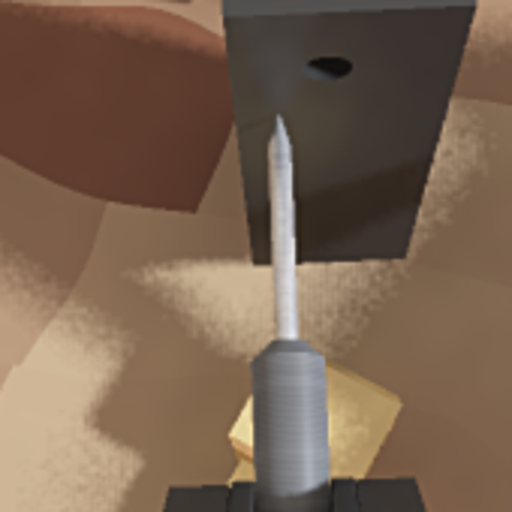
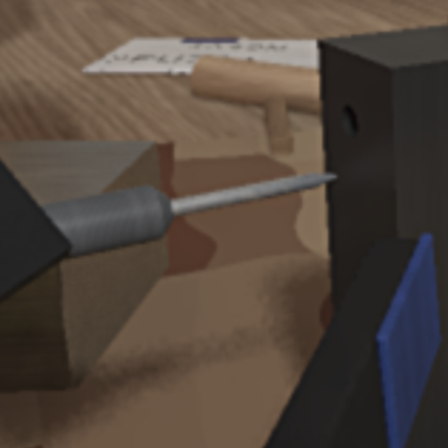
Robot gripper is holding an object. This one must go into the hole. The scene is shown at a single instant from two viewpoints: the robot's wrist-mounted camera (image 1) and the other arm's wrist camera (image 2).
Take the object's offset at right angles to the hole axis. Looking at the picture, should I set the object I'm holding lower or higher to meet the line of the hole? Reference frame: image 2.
higher
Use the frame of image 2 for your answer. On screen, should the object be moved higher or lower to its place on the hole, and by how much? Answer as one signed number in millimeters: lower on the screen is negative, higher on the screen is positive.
+6 mm
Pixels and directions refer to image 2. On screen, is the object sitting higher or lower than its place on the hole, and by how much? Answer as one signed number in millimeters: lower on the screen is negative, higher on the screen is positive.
-6 mm
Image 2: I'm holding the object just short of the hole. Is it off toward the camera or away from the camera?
It's off away from the camera.
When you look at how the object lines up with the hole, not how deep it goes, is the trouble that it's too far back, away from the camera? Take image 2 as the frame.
Yes
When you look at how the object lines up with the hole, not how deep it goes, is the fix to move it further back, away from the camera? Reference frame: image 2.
No
